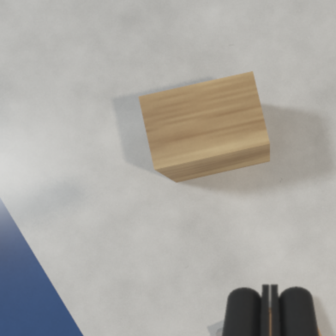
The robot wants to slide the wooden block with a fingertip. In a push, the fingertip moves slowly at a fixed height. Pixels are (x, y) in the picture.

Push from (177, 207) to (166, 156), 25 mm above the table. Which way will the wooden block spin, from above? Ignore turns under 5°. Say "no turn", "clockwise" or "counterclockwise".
clockwise
